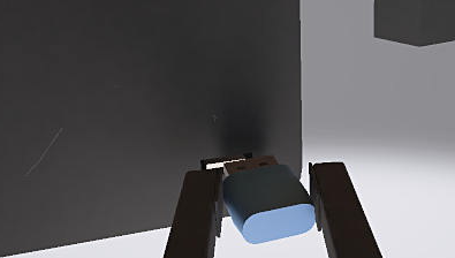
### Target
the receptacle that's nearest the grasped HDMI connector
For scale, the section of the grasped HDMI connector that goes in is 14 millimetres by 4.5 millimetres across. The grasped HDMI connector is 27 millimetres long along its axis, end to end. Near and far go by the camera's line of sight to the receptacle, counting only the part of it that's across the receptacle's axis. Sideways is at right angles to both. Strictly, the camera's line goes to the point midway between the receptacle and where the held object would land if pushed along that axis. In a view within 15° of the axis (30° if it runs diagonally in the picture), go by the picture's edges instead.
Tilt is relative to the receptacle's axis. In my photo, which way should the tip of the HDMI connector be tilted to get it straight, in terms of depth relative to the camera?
Away from the camera
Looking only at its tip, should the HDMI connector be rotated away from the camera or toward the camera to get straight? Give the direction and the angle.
Away from the camera, 7°
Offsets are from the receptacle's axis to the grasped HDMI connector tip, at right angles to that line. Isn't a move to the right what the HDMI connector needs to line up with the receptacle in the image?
No
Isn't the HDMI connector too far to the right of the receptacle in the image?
Yes
